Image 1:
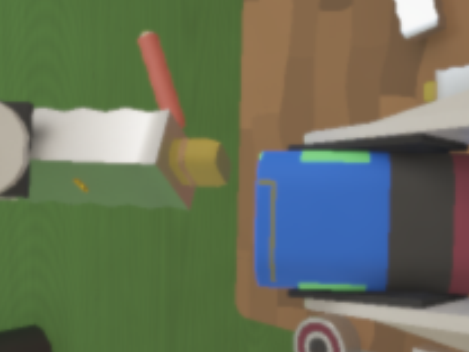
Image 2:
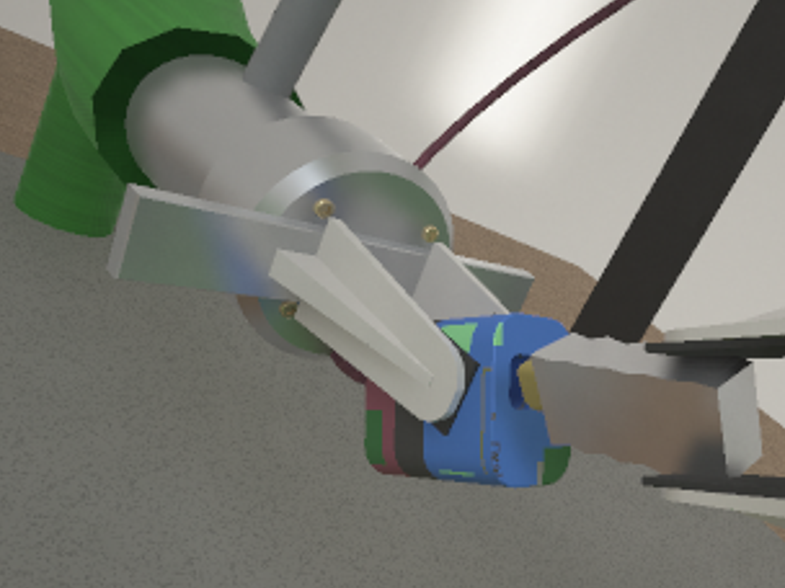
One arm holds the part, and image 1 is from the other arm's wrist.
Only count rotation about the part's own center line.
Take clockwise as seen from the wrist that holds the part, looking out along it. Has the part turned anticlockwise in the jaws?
yes
